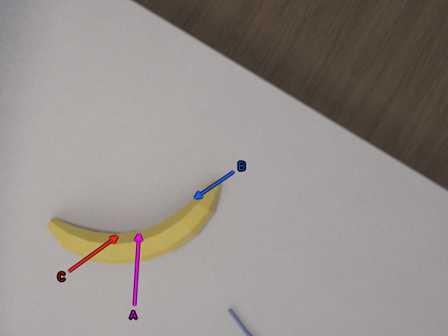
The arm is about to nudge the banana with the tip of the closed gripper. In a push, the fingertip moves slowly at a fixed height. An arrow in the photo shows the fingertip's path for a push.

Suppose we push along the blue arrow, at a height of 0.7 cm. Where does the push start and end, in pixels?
From (233, 172) to (195, 197)

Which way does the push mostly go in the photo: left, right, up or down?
left

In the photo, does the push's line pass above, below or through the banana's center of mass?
Through it

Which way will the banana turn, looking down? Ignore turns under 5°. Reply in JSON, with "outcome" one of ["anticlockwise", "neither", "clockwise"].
{"outcome": "neither"}
